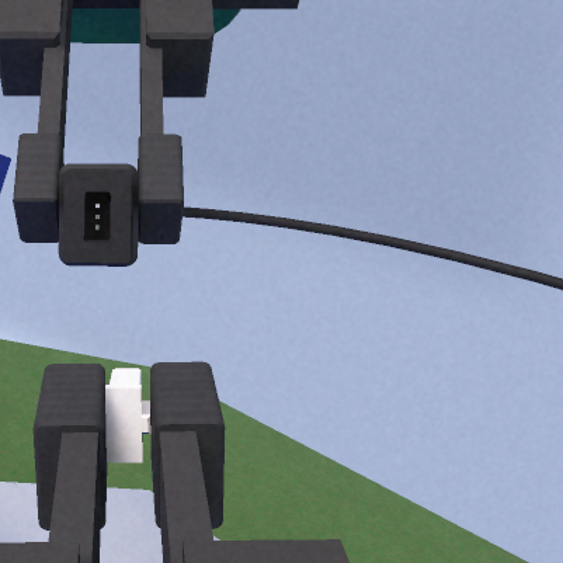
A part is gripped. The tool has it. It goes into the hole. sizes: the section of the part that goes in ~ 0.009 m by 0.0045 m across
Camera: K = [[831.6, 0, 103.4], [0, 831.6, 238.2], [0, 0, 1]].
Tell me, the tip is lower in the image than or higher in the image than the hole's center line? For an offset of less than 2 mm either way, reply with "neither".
Lower
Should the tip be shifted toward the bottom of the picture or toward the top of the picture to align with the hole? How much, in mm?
27 mm up
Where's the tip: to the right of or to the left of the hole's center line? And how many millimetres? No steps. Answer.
6 mm right
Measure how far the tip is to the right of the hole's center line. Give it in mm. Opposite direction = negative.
6
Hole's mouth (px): (97, 217)
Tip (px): (127, 396)
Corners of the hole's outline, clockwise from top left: (84, 191), (110, 191), (110, 242), (83, 242)
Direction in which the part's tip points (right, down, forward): [0.06, -0.09, 0.99]
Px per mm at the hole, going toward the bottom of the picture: 5.4
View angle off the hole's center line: 4°
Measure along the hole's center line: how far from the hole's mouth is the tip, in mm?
Hard to tell from nearly end-on: roughly 14 to 30 mm. A side view would help.
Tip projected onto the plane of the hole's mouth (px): (126, 359)
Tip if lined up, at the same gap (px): (91, 226)
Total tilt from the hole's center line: 2°
